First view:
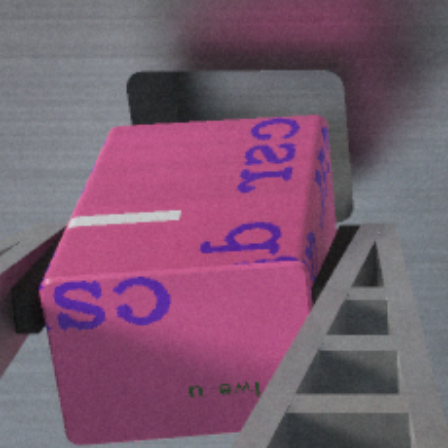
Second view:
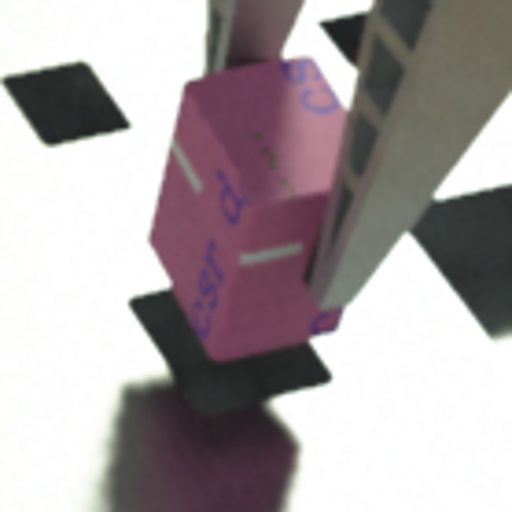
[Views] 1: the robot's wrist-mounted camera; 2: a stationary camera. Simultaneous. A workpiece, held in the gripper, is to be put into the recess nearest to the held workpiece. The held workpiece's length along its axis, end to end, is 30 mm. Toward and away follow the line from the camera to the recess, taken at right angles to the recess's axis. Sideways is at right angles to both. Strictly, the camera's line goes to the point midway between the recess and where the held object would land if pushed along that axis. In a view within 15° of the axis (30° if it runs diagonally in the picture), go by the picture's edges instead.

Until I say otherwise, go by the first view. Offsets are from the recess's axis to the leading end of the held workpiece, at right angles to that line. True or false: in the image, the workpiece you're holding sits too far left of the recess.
False

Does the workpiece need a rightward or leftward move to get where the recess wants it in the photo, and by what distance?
Leftward, 0.7 mm

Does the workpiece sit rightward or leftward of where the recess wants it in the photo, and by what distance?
Rightward, 0.7 mm

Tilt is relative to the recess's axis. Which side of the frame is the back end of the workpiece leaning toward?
Right
